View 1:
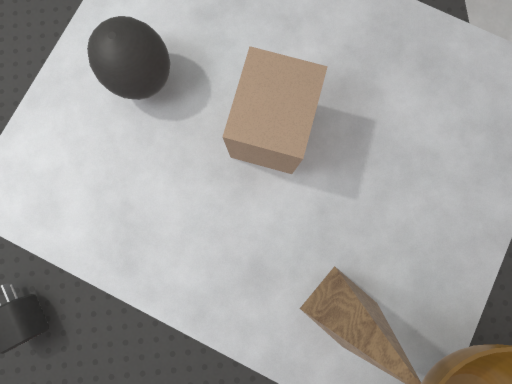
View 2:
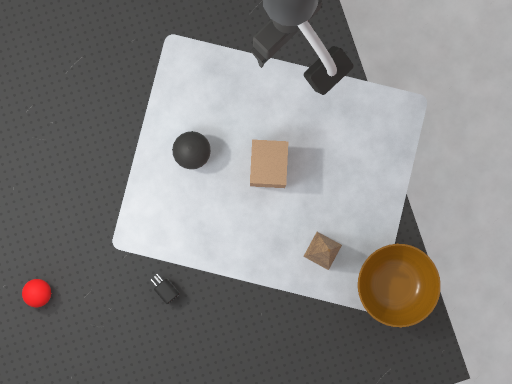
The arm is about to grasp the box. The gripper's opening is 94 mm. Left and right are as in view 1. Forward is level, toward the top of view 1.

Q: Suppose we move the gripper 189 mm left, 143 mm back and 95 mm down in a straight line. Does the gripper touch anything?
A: No
